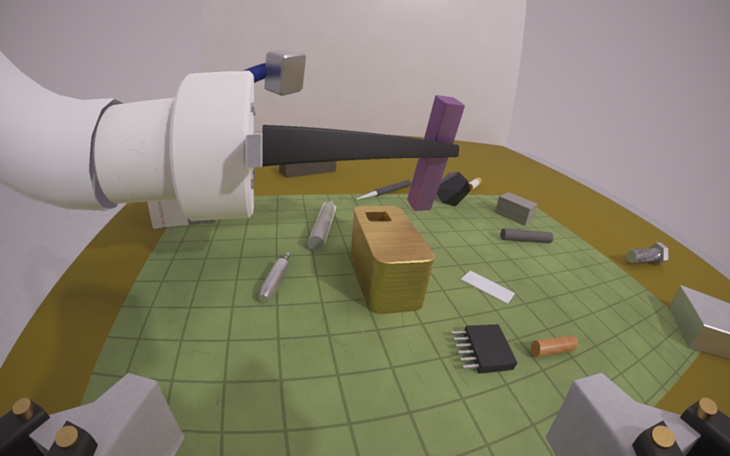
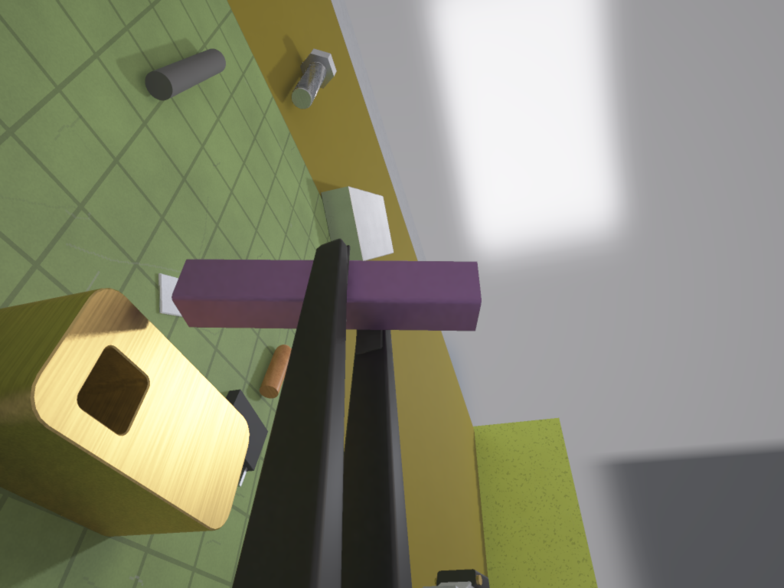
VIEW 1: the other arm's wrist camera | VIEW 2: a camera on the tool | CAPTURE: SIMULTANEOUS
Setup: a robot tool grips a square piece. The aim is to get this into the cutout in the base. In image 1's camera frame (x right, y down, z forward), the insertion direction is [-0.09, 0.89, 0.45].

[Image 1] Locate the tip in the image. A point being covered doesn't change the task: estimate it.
(418, 204)
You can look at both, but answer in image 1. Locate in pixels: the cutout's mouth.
(378, 216)
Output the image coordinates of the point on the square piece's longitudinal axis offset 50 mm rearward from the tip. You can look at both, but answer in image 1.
(437, 142)
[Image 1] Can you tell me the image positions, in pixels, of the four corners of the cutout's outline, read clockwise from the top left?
(364, 211), (386, 211), (392, 221), (369, 221)
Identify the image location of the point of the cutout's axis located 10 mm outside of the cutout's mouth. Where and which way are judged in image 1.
(379, 202)
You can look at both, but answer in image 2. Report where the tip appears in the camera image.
(188, 293)
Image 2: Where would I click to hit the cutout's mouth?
(116, 390)
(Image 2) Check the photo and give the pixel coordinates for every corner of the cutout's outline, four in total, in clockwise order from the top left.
(109, 342), (151, 380), (124, 438), (74, 402)
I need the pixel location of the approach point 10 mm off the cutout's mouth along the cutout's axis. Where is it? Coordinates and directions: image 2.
(152, 385)
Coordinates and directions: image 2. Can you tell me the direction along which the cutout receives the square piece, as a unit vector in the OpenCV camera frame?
[-0.96, 0.16, 0.22]
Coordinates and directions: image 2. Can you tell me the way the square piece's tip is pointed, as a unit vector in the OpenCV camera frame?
[-1.00, -0.01, 0.03]
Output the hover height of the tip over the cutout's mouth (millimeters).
8.8 mm
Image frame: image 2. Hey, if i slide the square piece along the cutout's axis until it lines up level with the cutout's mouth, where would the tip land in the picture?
(161, 298)
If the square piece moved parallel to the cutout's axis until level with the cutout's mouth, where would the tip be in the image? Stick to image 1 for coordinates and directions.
(417, 215)
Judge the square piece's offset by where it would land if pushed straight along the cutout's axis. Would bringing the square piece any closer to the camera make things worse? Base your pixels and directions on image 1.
No
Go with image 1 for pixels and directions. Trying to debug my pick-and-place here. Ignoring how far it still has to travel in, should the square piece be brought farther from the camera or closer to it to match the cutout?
Closer
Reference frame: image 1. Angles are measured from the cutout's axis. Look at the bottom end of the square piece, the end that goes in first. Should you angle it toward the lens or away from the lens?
toward
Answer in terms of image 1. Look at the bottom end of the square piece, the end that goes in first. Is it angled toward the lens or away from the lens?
away
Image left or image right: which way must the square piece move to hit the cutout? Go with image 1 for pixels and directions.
Image left
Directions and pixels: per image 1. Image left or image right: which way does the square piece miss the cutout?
Image right
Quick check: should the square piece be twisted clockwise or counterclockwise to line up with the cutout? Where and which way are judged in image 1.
clockwise
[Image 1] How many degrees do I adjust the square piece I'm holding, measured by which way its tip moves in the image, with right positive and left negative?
6°
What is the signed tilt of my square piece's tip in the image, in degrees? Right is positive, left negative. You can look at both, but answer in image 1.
-6°
